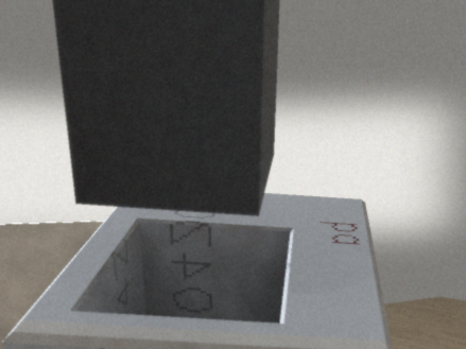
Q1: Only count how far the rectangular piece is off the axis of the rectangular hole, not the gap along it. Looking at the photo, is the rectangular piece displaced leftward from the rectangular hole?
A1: Yes

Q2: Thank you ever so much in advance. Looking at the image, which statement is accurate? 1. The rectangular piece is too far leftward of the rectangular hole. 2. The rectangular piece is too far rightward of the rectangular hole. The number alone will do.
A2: 1

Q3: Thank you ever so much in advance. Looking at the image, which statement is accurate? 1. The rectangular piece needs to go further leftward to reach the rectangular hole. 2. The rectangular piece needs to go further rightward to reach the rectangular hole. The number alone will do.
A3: 2
